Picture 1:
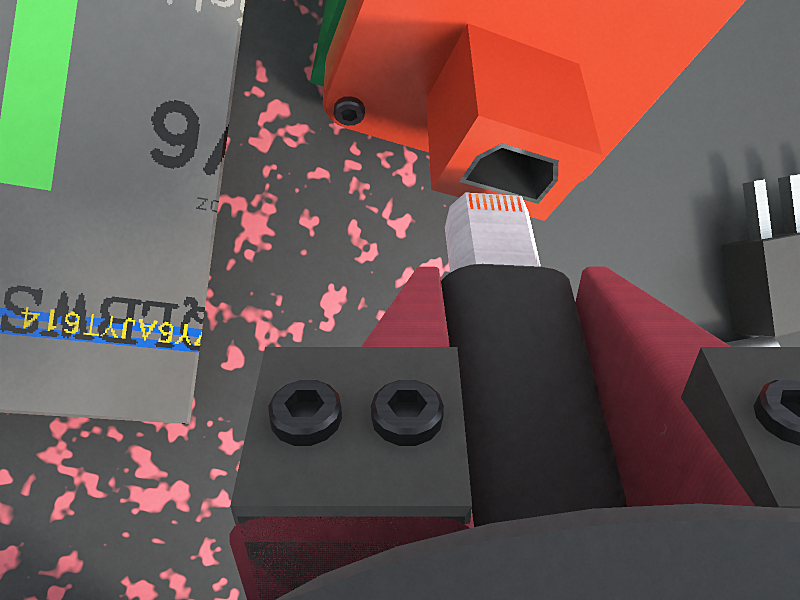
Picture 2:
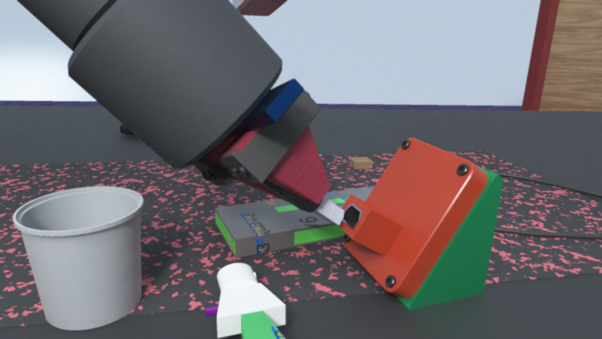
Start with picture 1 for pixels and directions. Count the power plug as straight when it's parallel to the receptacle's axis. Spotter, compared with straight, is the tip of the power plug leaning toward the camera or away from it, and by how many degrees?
Away from the camera, 4.4°

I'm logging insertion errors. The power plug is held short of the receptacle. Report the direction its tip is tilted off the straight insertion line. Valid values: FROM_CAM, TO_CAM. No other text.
FROM_CAM

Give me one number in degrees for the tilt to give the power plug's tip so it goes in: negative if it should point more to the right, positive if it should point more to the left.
-2.5°

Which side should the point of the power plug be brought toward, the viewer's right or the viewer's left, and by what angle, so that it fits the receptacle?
The viewer's right, 2.5°

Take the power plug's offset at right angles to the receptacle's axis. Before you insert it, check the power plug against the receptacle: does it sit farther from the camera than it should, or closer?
Farther

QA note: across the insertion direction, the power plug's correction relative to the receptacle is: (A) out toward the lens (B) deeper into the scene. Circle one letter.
A

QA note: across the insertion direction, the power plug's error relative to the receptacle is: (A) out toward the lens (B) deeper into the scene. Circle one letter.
B

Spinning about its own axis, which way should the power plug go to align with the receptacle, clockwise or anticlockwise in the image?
It should go clockwise.

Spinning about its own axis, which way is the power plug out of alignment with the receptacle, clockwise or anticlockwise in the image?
It's out anticlockwise.

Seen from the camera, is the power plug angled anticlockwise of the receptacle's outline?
Yes

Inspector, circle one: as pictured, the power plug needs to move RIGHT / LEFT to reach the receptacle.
Right
